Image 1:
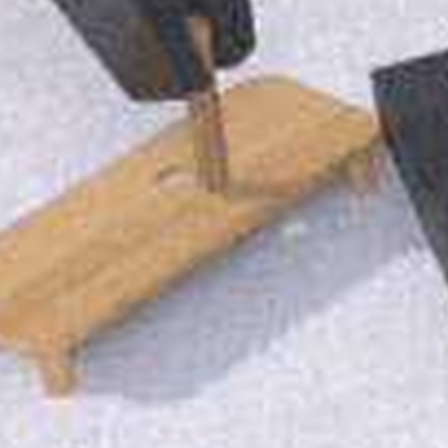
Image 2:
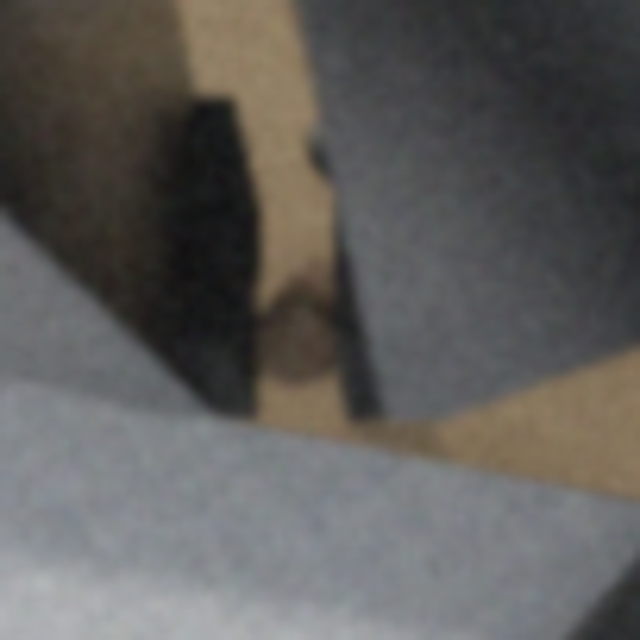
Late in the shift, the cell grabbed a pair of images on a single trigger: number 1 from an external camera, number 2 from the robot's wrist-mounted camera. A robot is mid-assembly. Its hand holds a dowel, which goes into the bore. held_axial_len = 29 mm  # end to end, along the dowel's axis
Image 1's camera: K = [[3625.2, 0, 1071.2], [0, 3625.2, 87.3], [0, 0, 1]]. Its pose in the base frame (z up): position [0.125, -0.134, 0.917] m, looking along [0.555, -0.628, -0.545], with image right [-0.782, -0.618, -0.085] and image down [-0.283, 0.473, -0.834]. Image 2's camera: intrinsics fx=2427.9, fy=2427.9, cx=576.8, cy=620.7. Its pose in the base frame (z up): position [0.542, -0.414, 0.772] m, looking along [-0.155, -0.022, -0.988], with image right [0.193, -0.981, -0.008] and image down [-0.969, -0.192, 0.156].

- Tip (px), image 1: x=214, y=184
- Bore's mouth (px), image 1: x=175, y=174
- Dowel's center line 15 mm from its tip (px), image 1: x=203, y=102
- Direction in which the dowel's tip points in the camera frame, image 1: [-0.01, 0.85, 0.53]
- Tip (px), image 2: x=319, y=295
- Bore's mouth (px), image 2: x=346, y=146
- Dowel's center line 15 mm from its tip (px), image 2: x=307, y=318
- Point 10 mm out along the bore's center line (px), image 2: x=330, y=141
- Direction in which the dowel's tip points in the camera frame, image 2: [-0.06, -0.23, 0.97]
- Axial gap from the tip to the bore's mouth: 1.6 mm
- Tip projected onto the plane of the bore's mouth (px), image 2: x=322, y=294
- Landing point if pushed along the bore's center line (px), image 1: x=216, y=193

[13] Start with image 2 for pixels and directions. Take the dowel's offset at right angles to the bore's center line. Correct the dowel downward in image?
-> No

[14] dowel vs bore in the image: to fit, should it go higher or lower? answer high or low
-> high

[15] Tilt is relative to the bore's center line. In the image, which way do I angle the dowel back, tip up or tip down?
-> Tip down

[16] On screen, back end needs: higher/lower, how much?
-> Higher, 4°

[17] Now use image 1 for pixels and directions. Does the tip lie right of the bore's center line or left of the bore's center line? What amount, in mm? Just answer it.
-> 5.4 mm right

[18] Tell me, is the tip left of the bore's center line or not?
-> No
